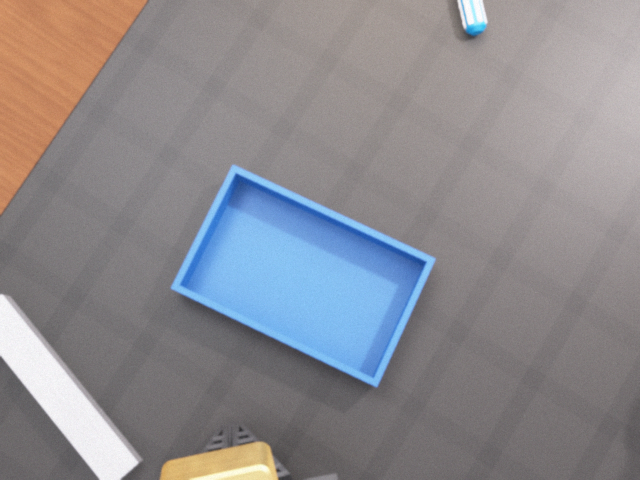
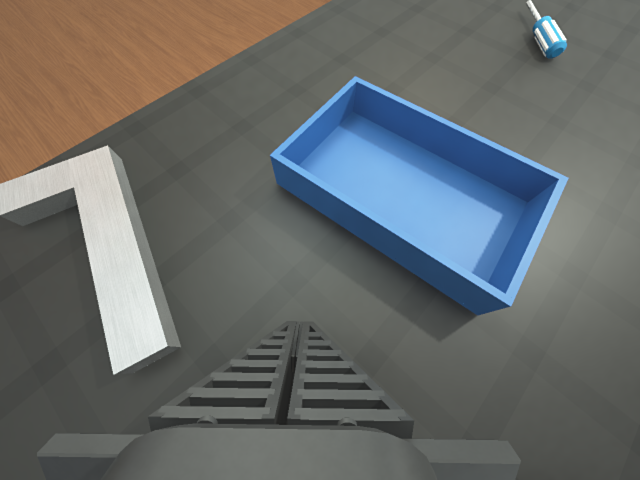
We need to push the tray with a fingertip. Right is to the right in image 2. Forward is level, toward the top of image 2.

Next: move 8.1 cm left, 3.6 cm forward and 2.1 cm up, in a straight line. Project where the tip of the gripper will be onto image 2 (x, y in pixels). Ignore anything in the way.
(135, 247)

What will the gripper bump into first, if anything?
Nothing

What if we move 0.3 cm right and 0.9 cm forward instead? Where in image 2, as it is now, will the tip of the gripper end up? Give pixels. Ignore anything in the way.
(306, 311)

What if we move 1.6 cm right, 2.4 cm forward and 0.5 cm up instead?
(330, 280)

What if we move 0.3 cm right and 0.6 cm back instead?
(306, 340)
